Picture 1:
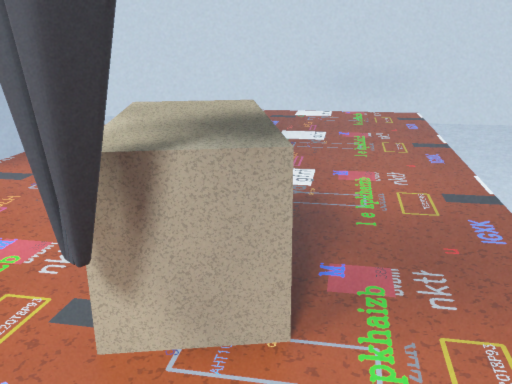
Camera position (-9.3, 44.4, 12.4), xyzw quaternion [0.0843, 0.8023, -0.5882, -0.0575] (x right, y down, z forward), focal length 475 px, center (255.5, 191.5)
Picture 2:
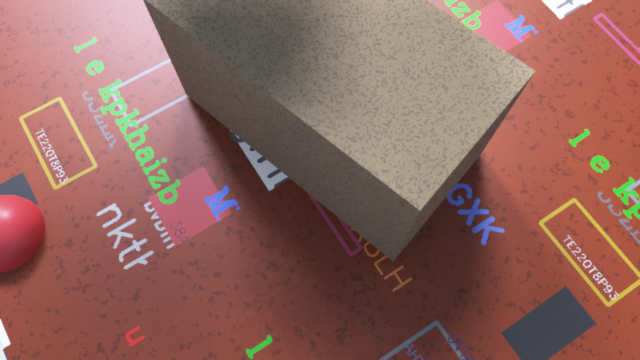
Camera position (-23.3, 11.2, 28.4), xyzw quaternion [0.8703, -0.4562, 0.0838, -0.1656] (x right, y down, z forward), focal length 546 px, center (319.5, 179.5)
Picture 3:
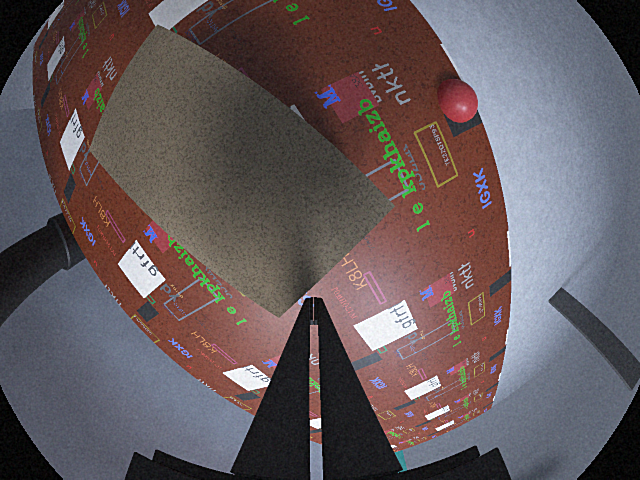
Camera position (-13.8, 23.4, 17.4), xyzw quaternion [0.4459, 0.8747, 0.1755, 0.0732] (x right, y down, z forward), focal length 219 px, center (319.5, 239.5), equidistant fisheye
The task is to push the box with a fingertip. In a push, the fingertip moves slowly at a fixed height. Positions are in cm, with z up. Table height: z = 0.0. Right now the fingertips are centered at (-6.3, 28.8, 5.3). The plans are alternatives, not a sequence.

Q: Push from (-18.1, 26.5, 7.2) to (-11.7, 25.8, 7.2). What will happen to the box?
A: It slides, and turns clockwise by about 20° (seen from above).

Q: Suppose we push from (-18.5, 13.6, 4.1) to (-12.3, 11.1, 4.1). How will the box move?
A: It slides, and turns counterclockwise by about 25° (seen from above).

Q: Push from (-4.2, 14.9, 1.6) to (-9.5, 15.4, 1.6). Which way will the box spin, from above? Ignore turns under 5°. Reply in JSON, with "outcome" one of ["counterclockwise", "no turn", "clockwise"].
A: {"outcome": "clockwise"}

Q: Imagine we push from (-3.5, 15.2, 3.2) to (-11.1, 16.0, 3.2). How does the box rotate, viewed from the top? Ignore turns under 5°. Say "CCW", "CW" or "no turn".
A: CW

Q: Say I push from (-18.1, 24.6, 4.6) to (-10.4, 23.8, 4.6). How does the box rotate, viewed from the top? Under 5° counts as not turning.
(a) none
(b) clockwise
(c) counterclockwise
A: b

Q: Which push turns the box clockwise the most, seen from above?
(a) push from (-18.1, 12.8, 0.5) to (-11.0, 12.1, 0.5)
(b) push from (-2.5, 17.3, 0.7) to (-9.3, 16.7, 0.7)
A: (b)

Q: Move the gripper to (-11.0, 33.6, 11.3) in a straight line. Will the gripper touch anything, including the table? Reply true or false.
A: false

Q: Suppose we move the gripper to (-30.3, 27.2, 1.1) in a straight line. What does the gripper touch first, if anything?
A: The box

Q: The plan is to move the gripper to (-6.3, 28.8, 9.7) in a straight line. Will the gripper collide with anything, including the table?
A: No.

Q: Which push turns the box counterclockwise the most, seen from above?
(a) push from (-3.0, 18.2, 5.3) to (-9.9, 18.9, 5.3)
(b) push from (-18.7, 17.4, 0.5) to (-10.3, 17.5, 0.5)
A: (b)
